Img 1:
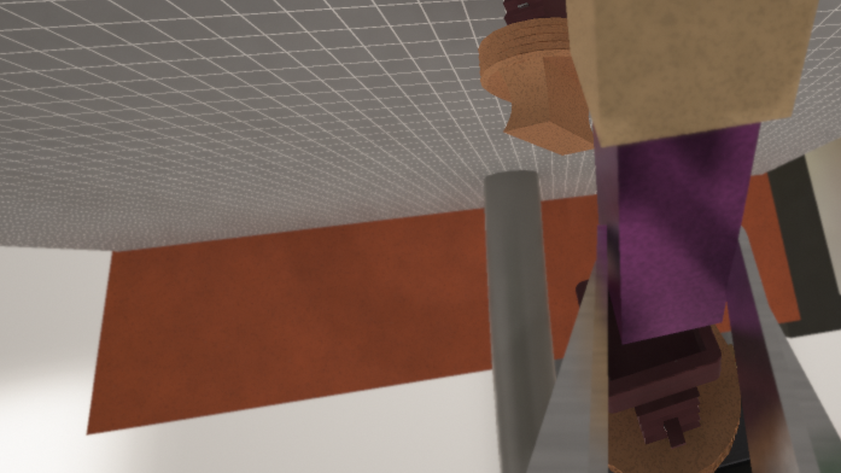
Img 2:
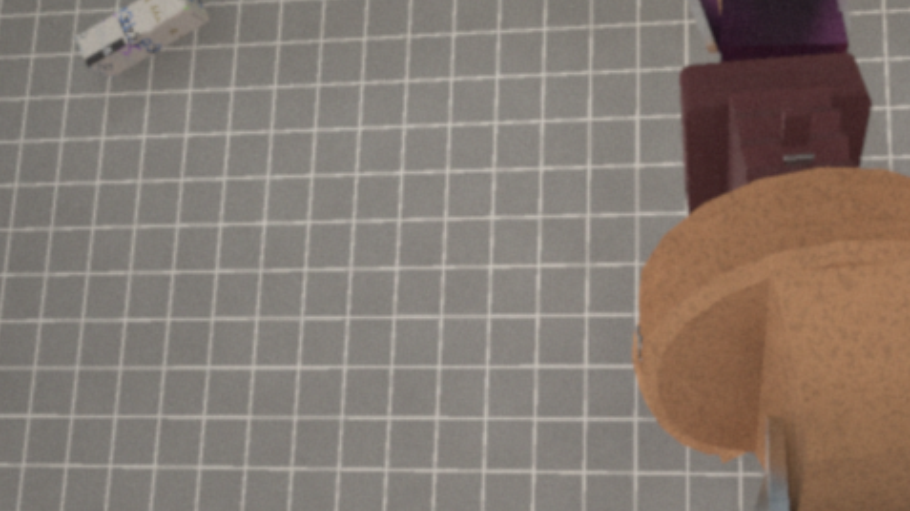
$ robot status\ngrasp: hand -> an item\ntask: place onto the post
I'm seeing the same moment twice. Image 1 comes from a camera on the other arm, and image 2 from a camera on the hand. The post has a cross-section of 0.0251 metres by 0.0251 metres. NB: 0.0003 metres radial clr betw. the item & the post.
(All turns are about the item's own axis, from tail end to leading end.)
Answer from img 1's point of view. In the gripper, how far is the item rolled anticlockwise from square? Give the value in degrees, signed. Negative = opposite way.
2
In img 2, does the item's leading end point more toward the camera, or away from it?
away
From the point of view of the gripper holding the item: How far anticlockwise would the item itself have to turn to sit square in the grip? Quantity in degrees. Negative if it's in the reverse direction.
2
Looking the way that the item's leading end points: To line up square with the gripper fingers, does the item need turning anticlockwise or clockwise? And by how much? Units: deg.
2 degrees anticlockwise
